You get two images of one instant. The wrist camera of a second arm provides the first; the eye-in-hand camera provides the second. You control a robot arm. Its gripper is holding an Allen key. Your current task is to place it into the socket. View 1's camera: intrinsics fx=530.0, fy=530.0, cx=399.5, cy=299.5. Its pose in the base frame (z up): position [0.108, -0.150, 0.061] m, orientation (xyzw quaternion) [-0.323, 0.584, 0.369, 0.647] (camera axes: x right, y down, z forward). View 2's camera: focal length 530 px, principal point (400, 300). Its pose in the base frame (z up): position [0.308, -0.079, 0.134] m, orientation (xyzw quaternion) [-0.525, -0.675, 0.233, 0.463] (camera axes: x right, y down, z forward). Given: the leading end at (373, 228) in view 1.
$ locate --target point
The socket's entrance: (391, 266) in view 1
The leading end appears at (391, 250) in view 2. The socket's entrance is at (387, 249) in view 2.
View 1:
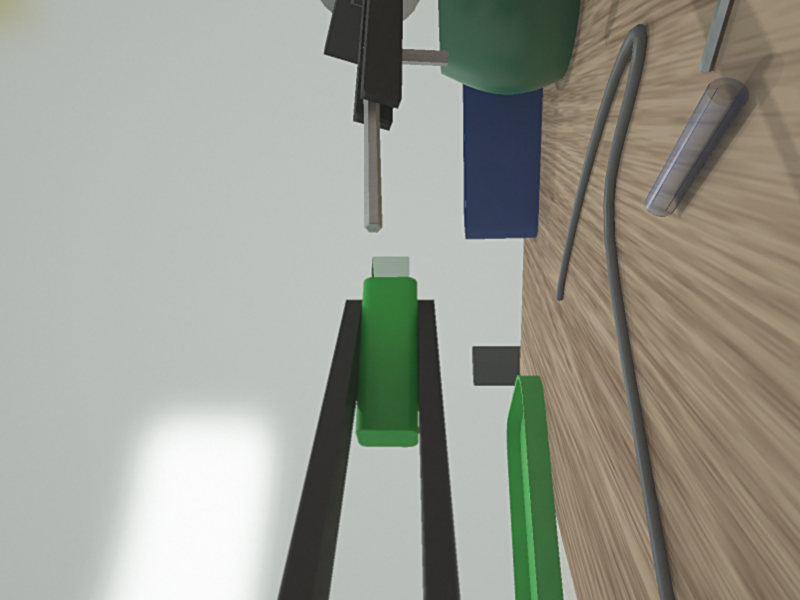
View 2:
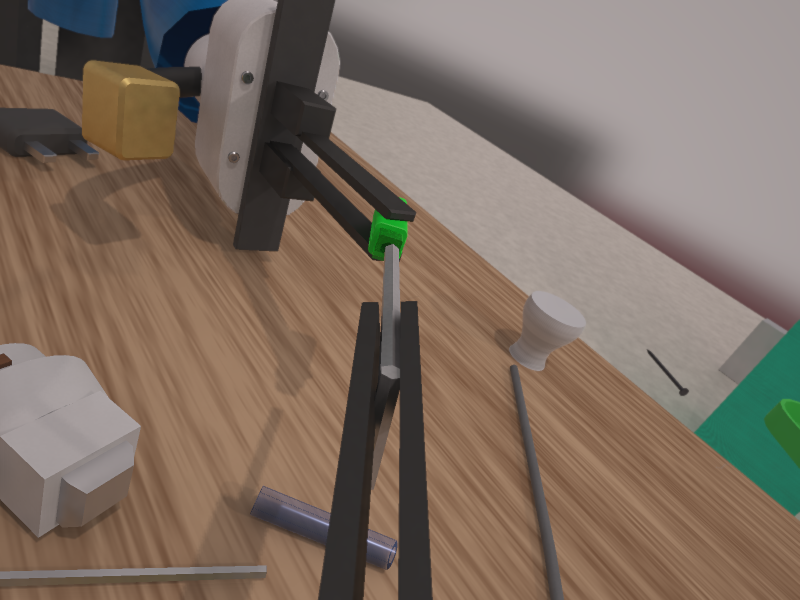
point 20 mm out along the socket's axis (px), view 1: (392, 193)
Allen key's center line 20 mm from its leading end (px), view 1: (372, 162)
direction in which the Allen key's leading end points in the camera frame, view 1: [0.04, 0.85, -0.52]
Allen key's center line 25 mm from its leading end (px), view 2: (391, 289)
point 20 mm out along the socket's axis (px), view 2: (385, 279)
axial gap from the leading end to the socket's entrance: 10.2 mm
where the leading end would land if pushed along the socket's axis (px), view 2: (392, 236)
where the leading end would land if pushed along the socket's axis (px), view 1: (371, 267)
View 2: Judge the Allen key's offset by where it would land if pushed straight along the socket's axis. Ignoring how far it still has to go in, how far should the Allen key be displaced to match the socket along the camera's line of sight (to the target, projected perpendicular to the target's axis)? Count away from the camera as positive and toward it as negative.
+3.9 mm
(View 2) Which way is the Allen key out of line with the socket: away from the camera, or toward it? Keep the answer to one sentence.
It is out of line toward the camera.
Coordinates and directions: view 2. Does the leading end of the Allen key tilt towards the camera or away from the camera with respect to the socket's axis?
away
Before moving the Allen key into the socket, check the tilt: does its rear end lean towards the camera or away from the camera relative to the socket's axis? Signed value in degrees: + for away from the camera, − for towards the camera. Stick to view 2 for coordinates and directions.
-3
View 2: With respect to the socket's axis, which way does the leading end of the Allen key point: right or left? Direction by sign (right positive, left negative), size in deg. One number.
-1
